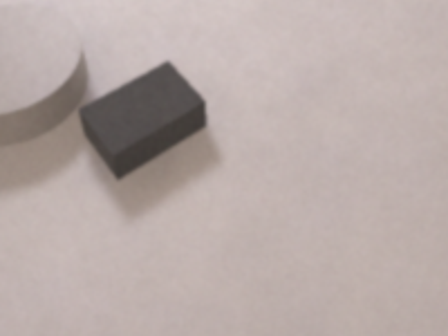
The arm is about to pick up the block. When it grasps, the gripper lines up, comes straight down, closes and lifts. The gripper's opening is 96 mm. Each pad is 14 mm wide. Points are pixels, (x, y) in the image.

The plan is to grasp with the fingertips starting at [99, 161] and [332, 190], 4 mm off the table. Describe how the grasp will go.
A finger hits the block on the way in.
